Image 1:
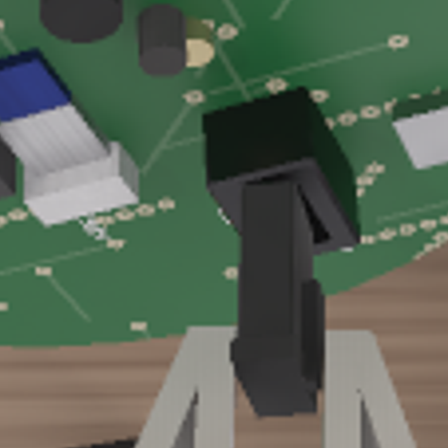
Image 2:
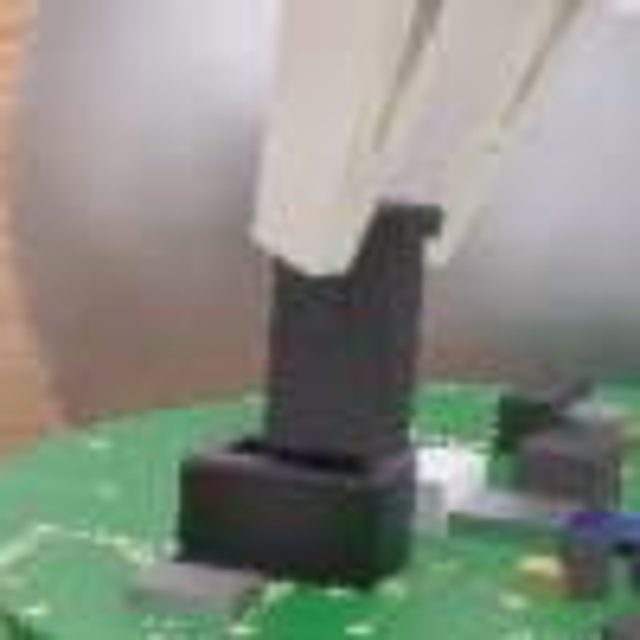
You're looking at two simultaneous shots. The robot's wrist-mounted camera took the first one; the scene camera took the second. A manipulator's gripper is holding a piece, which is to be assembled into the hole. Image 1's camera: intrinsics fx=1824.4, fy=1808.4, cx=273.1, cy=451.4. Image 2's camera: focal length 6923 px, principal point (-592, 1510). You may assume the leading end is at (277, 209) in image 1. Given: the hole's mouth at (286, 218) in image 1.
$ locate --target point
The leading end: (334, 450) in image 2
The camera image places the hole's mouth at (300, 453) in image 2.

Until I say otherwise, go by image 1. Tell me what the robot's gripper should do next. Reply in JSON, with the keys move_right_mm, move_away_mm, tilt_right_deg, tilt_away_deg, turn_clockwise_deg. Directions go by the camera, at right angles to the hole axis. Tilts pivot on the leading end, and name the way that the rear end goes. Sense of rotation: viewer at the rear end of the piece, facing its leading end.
{"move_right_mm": 0.7, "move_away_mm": 2.2, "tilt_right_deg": 5, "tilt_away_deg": -3, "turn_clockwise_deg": -9}

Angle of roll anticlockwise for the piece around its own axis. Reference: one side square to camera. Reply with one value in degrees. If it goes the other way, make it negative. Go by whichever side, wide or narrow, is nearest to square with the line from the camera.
11

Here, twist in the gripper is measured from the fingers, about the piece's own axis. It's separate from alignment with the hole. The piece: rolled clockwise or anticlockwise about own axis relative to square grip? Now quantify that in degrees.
11° anticlockwise

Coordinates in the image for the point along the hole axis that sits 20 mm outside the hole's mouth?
(304, 431)

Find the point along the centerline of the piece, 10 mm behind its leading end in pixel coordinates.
(276, 317)

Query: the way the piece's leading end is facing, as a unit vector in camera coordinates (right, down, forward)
[0.01, -0.92, 0.39]

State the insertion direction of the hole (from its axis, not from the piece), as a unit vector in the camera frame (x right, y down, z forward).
[-0.07, -0.89, 0.44]

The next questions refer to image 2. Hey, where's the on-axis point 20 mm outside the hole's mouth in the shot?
(323, 153)

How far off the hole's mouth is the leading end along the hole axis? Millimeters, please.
0.5 mm

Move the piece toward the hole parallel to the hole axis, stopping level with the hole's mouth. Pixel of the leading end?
(334, 458)

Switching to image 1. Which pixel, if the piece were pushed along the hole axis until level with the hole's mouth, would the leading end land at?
(277, 204)
